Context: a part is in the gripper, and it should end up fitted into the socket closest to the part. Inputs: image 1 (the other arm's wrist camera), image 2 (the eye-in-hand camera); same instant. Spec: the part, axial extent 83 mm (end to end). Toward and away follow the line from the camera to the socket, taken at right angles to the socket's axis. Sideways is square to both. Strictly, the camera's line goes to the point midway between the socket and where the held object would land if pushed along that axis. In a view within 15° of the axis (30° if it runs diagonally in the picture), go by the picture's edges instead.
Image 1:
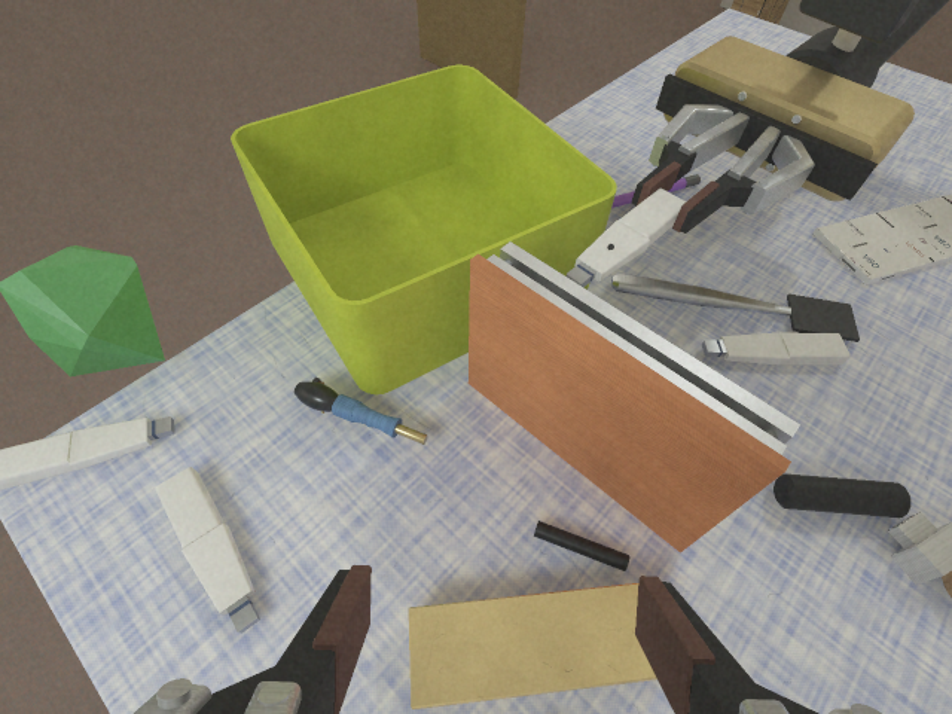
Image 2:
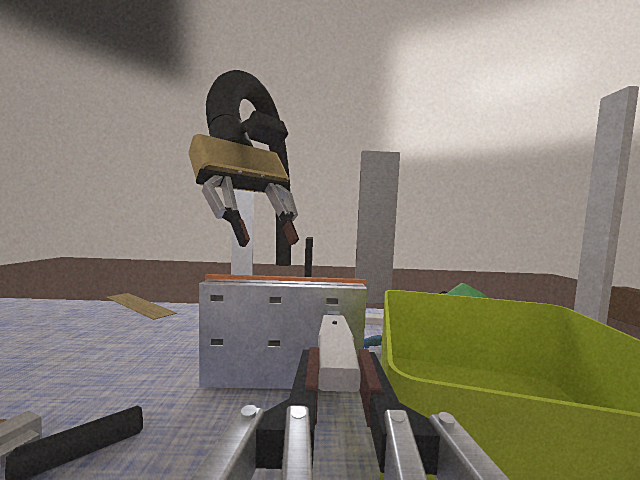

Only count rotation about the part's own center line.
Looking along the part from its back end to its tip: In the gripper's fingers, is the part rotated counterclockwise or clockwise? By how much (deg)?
0°
